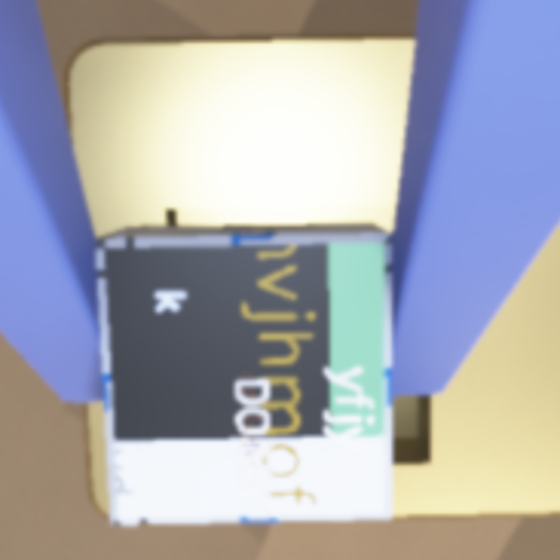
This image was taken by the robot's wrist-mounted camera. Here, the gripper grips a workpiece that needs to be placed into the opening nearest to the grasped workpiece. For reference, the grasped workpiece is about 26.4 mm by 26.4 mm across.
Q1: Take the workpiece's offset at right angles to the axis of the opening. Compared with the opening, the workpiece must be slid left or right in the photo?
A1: Right
